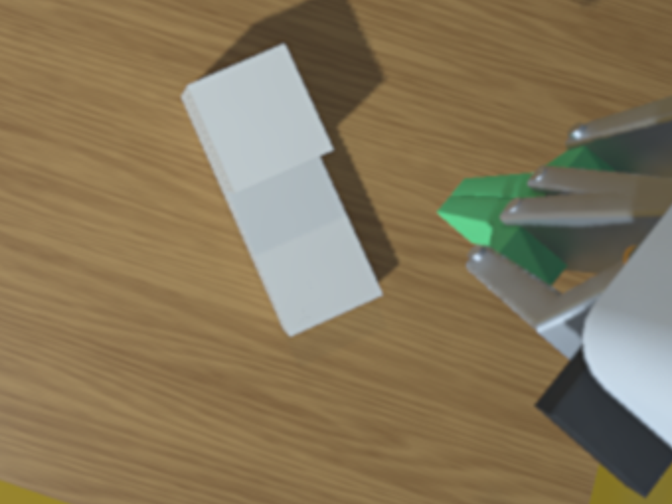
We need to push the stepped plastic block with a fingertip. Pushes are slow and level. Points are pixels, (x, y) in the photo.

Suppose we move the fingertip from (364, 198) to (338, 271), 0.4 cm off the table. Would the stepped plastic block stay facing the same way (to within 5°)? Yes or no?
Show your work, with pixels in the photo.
In the photo, it goes mostly down.
The center of mass is at (268, 162). Projected to the push's height, it's at (263, 163).
The push's line passes right of the center of mass.
Pushing down, right of the center of mass, turns it clockwise.
Answer: No
